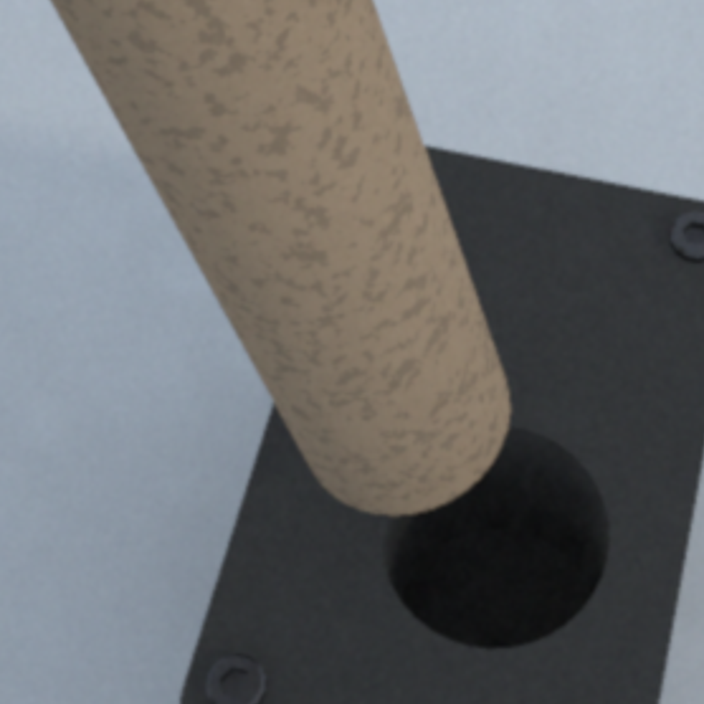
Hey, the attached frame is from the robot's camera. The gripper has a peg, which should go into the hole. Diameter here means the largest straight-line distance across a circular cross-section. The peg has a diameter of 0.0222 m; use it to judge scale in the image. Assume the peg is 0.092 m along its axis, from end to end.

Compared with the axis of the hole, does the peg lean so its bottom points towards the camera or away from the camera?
towards

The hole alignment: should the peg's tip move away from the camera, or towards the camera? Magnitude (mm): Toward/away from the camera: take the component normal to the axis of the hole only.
towards, 9.3 mm

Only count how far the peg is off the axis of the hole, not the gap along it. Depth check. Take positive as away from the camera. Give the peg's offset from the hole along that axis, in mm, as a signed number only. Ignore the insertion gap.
+9.3

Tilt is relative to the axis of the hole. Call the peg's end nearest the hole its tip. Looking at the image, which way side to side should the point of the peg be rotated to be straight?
Left

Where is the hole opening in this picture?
x=495, y=533

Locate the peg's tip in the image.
x=405, y=414

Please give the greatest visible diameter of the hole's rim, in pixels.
229 px

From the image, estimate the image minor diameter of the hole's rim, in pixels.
222 px

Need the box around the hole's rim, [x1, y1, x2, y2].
[381, 426, 609, 648]

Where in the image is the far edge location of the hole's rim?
x=486, y=426

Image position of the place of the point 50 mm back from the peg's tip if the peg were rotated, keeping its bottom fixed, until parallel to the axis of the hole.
x=377, y=177

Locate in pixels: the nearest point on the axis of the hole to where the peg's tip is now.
x=494, y=493

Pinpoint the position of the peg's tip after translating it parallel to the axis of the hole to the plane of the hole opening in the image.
x=410, y=457

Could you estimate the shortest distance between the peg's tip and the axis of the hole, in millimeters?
12.7 mm
